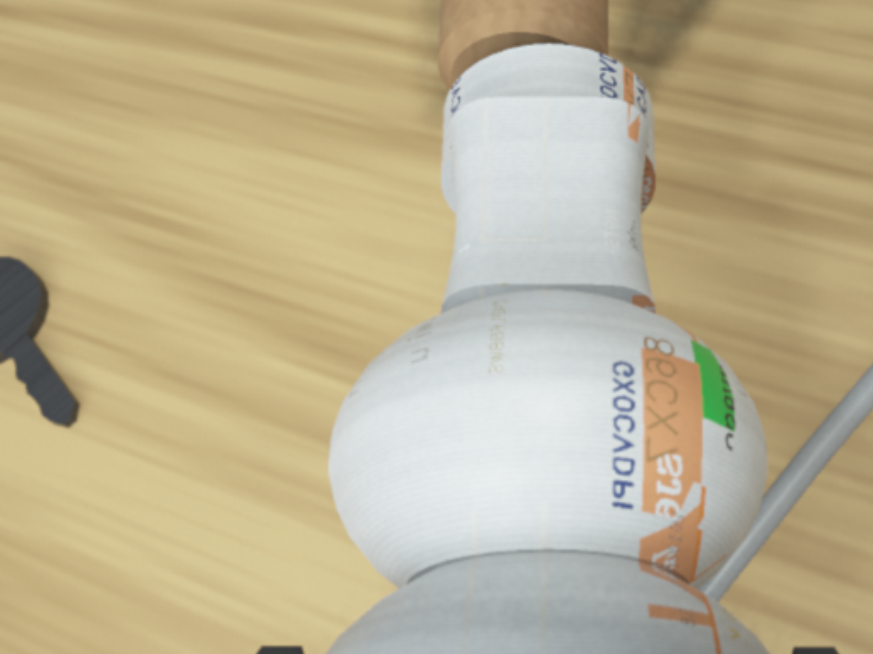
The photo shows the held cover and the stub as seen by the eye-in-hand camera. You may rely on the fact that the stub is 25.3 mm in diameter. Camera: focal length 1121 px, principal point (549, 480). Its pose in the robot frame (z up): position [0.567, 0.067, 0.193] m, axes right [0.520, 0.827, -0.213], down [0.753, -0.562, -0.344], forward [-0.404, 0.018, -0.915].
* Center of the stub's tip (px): (522, 80)
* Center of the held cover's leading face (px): (548, 118)
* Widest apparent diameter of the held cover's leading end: 209 px
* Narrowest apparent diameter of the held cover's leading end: 138 px
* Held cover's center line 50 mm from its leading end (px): (548, 430)
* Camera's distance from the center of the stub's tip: 17.6 cm
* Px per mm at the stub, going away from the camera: 4.3
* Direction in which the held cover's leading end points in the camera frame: [0.00, -0.93, 0.36]

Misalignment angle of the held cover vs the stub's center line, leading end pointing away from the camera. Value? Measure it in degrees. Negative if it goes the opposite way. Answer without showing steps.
3.9

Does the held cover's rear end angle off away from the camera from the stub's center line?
No

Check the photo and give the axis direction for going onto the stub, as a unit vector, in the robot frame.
[-0.83, 0.56, 0.05]

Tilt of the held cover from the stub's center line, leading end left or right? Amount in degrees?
Left, 0.8 degrees

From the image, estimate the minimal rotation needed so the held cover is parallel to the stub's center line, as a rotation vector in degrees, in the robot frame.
[2, 3, -2]

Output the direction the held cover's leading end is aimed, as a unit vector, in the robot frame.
[-0.85, 0.53, -0.01]
